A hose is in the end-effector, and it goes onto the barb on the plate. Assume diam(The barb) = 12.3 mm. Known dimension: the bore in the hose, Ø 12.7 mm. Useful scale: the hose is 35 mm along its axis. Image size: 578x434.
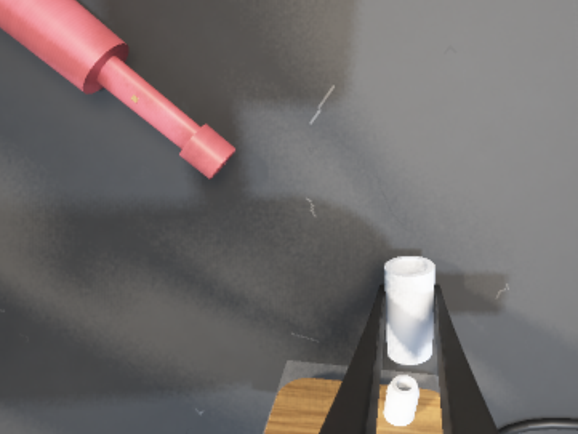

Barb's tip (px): (404, 384)
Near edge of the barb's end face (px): (402, 394)
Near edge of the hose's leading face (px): (406, 365)

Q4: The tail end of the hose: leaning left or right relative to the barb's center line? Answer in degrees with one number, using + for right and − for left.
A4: -9

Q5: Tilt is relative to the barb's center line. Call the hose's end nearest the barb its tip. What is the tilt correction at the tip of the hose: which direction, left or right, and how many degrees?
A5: Left, 9°
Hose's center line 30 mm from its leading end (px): (409, 279)
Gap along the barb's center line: 9 mm
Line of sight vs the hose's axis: 54°
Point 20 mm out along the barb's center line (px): (411, 345)
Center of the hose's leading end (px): (409, 351)

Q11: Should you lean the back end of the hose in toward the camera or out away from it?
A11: toward

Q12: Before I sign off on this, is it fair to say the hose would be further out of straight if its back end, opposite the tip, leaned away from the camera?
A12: Yes

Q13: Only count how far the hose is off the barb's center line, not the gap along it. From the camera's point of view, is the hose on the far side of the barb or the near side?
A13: The far side

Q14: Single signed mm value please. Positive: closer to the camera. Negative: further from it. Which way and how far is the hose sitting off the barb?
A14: -8
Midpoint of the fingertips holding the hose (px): (409, 292)
